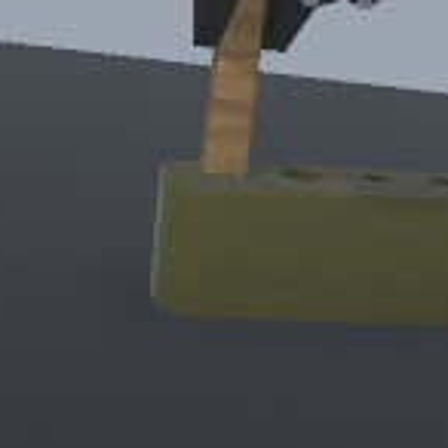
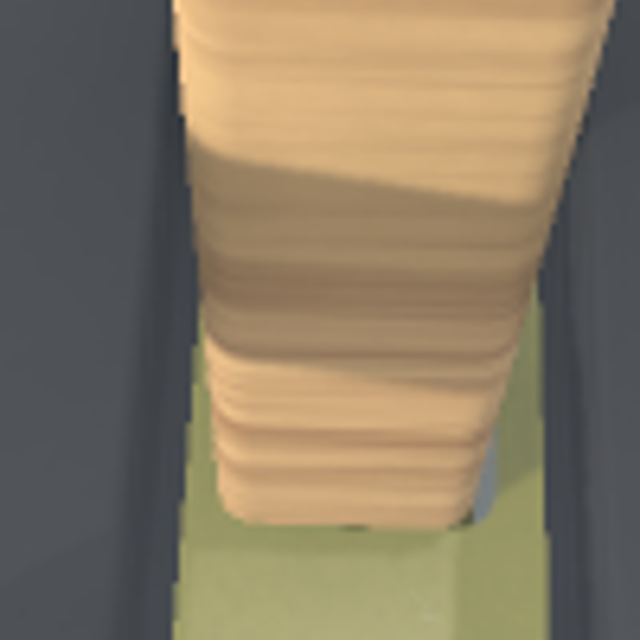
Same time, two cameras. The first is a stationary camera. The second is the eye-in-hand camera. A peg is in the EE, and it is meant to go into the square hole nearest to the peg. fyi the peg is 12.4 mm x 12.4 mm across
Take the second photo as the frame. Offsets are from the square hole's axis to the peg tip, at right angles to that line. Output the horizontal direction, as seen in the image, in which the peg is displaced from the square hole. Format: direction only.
left

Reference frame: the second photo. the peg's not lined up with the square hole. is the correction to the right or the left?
to the right

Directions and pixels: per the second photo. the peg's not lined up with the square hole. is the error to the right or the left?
to the left
